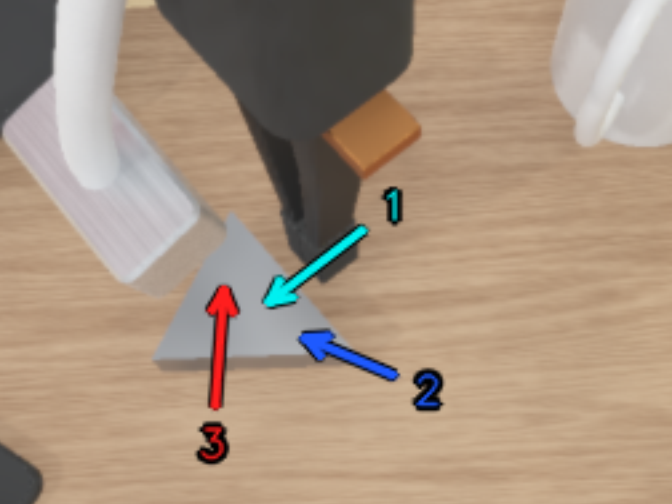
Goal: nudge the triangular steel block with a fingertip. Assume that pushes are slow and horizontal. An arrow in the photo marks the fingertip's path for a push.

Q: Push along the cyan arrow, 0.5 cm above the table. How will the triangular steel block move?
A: It slides along with almost no turn.
